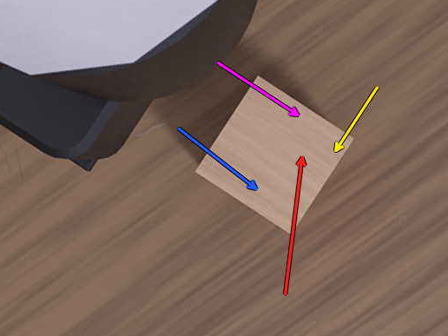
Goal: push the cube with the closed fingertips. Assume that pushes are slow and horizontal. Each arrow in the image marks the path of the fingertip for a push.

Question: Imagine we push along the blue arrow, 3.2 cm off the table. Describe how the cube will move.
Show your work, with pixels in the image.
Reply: The push goes from (178, 128) to (255, 188).
In the image, it goes mostly right.
The center of mass is at (274, 155).
The push's line passes below the center of mass.
Pushing right, below the center of mass, turns it counterclockwise.
Answer: It slides, and turns counterclockwise by about 25° (seen from above).
